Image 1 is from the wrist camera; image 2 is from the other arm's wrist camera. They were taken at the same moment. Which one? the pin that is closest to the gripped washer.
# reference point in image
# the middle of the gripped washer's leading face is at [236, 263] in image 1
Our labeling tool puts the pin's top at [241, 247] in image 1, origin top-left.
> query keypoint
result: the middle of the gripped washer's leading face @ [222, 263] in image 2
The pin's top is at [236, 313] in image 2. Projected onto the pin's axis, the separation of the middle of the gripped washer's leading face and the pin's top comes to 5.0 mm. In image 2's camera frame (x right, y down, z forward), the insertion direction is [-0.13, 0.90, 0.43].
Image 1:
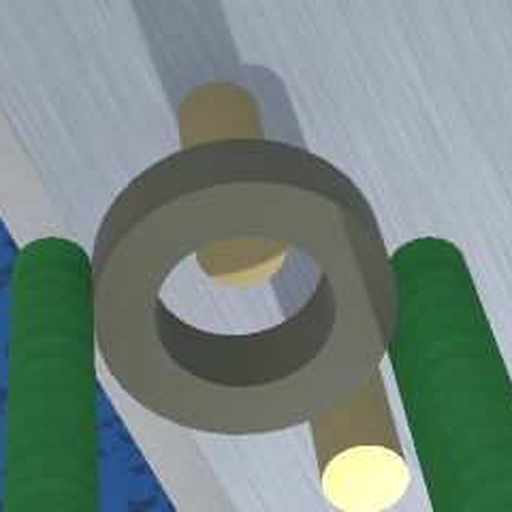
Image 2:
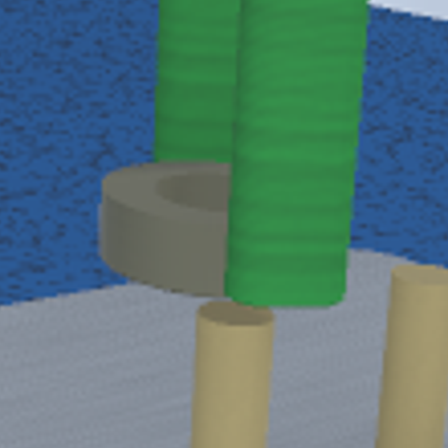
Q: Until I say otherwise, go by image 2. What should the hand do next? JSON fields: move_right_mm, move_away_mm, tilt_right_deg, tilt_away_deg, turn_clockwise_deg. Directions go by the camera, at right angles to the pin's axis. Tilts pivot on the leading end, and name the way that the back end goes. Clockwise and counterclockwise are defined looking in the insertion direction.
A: {"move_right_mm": 1.5, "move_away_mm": 1.3, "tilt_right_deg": 0, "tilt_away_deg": 0, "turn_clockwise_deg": 0}
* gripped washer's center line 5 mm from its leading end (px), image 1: [243, 302]
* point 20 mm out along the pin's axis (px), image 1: [269, 410]
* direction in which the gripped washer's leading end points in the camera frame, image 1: [0.00, -0.45, 0.89]
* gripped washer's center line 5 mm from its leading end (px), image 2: [225, 208]
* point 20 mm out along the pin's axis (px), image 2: [249, 92]
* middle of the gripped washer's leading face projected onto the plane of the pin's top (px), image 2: [219, 316]
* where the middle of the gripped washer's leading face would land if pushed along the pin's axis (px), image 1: [230, 227]
